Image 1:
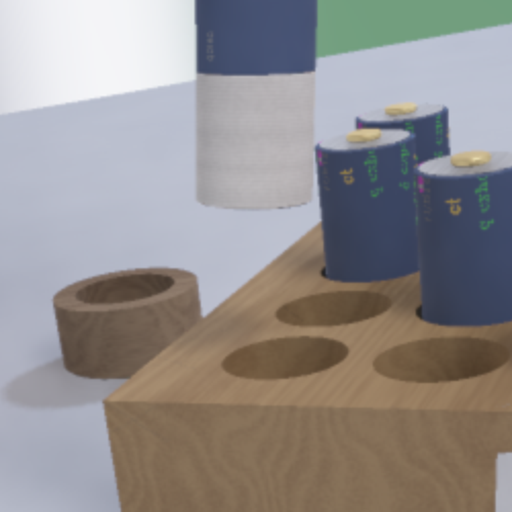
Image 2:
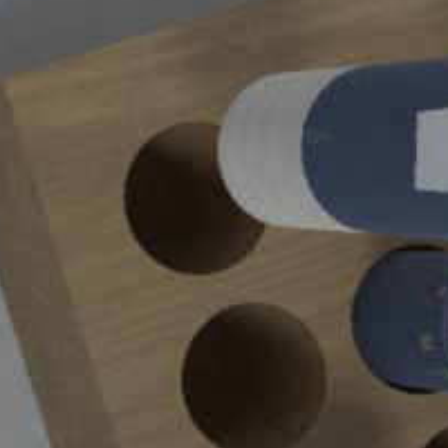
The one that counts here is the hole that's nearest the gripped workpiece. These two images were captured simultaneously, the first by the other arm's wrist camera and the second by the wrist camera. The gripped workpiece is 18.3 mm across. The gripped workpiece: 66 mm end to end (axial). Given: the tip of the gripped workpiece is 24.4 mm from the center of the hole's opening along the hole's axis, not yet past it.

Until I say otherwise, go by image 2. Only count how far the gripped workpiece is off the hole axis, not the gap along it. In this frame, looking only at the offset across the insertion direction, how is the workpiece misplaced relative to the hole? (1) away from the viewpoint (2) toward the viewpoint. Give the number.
1

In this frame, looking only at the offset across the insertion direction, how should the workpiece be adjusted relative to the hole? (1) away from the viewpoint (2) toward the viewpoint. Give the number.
2

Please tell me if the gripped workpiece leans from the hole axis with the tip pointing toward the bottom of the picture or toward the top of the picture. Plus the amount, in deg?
Up, 4°

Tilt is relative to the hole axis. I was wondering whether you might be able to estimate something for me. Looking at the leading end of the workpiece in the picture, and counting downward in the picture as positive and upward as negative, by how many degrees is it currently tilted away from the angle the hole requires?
-4°

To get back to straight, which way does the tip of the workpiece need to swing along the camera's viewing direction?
Away from the camera

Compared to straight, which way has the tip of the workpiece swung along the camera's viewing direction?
Toward the camera

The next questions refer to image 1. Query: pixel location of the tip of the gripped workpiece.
x=253, y=201

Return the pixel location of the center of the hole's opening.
x=284, y=357

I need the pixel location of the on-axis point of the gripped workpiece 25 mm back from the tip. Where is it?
x=255, y=34

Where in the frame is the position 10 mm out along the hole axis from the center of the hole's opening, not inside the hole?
x=278, y=297

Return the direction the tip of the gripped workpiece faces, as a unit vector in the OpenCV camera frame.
[0.02, 0.93, 0.35]

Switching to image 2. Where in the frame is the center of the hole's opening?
x=197, y=198

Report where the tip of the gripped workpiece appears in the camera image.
x=285, y=149

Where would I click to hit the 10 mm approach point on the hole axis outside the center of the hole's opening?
x=223, y=195

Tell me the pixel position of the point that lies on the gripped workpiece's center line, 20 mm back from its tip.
x=376, y=149

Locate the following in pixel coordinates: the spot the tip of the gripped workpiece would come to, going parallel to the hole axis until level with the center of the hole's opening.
x=215, y=161

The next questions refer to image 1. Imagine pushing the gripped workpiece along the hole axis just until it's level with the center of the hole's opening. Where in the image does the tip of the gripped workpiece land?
x=270, y=348

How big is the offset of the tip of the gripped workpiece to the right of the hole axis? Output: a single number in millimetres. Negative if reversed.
-2.2
